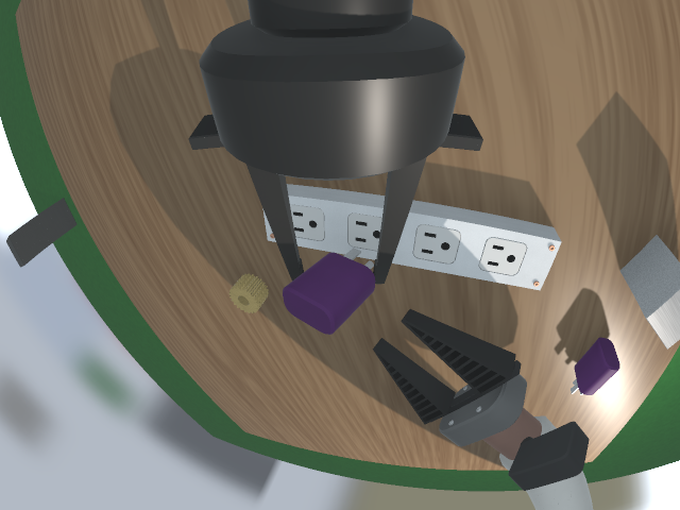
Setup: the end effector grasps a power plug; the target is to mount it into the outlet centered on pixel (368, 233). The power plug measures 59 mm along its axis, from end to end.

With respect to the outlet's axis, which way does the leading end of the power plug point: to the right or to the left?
right
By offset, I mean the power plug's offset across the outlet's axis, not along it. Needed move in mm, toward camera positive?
15 mm
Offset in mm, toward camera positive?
-15 mm
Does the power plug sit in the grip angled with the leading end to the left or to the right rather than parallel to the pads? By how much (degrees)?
35 degrees right
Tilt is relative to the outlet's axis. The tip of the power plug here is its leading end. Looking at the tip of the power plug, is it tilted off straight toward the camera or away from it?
Toward
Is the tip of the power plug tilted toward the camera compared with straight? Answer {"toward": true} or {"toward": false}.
{"toward": true}
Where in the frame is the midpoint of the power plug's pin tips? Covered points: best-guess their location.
[363, 260]
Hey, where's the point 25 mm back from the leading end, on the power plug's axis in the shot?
[341, 280]
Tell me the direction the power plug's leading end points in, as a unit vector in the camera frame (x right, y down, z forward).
[0.59, -0.48, 0.65]
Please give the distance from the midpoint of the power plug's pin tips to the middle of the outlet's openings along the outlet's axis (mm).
9
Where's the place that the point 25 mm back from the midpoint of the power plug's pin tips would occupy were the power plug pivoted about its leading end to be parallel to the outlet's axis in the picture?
[353, 283]
